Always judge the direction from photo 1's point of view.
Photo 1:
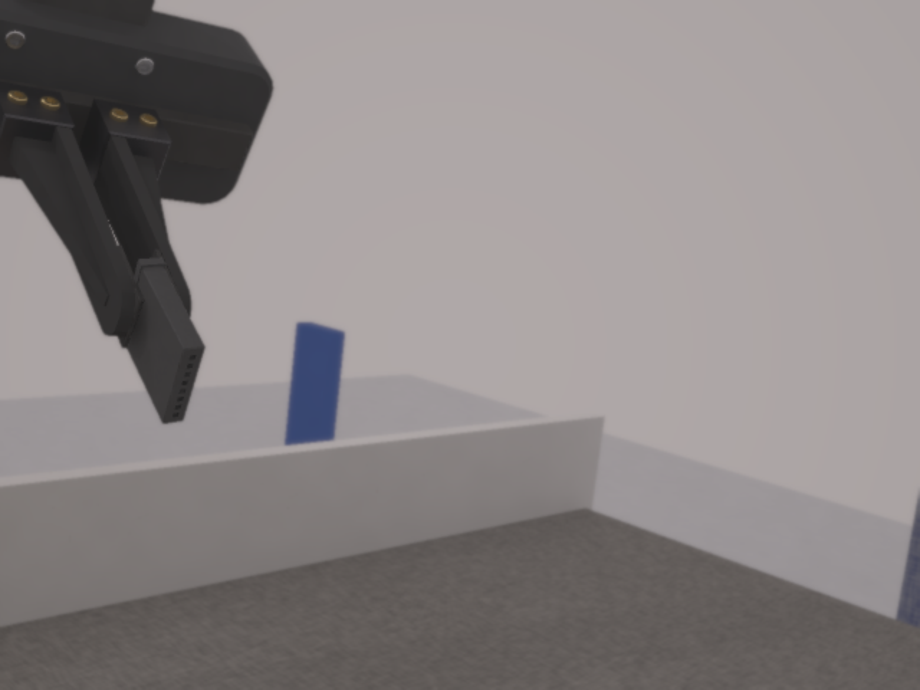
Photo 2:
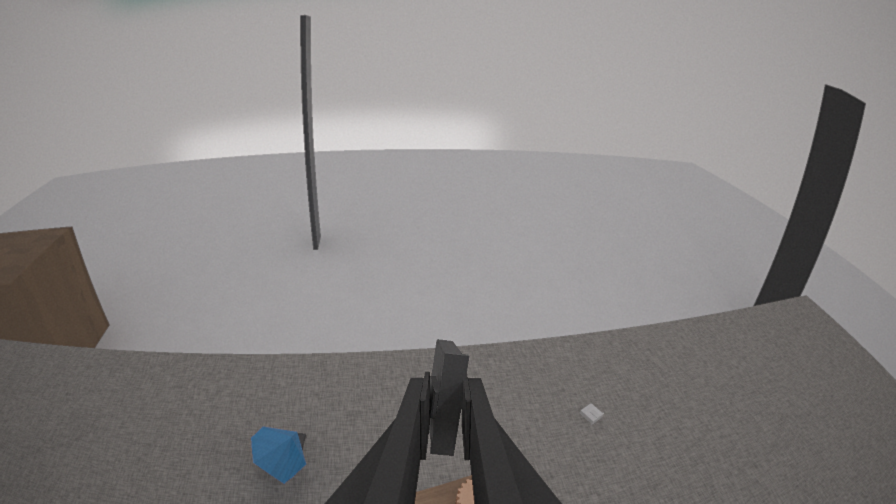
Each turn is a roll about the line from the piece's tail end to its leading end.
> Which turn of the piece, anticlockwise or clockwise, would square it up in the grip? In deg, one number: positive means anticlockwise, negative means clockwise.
-8
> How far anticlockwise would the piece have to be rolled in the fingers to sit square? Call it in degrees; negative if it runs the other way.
-8
